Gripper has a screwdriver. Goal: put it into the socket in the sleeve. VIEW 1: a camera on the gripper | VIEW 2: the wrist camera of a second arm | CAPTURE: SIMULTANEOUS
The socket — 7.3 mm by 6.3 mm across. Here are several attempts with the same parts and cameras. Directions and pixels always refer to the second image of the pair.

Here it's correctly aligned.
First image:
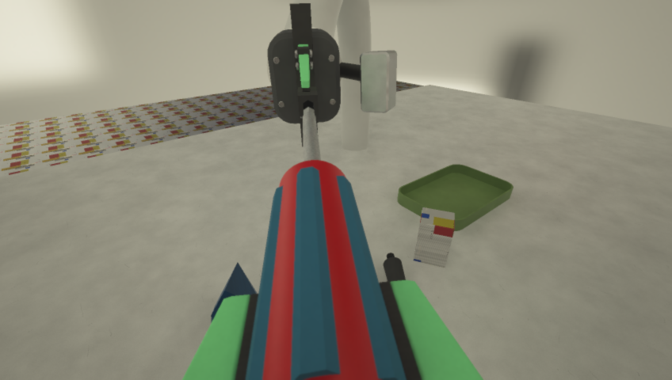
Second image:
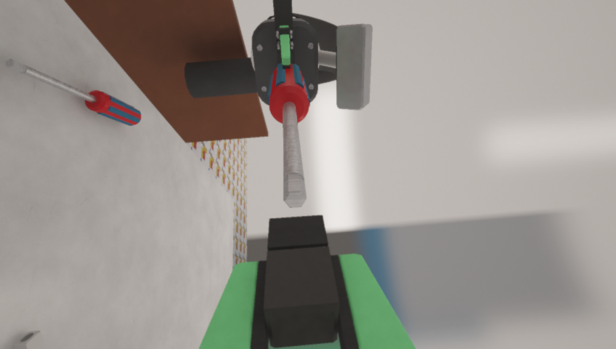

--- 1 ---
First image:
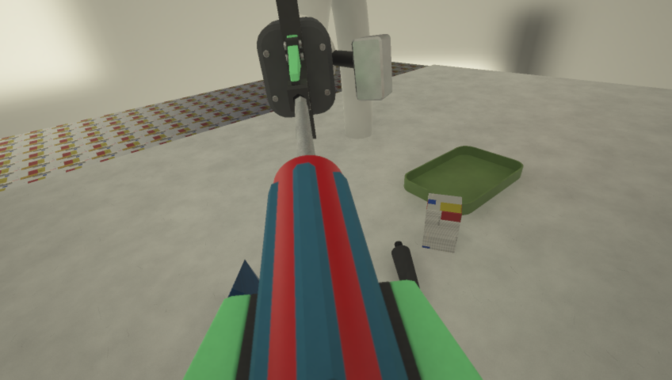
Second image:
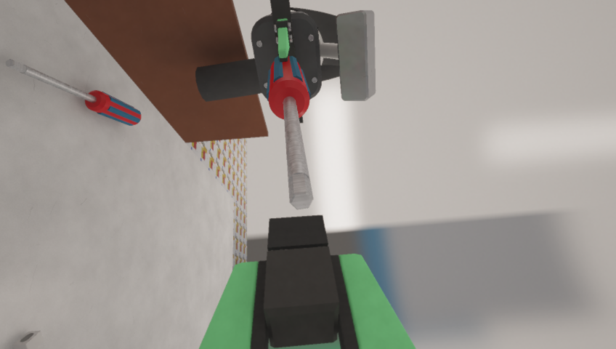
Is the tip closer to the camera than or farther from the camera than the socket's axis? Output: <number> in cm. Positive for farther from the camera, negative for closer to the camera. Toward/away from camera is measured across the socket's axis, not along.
-0.13
